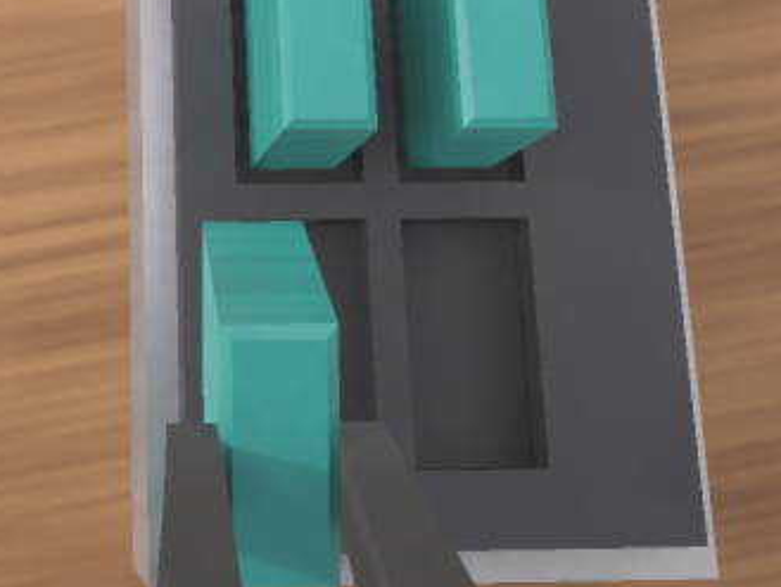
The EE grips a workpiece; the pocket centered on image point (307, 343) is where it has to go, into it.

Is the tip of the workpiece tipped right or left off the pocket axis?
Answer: Right
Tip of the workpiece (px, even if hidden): x=252, y=329
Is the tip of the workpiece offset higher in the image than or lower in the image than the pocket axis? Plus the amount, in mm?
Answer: 0 mm
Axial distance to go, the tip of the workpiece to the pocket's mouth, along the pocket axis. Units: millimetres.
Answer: Hard to tell when looking along the axis: about 18 to 38 mm. A side view would help.
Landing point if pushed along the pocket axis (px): x=229, y=340
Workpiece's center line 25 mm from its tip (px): x=275, y=439
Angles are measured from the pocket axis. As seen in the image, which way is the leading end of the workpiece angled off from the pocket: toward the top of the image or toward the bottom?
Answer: top
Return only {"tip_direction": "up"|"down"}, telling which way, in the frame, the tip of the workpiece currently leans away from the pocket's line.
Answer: {"tip_direction": "up"}
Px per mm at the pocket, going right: 10.7
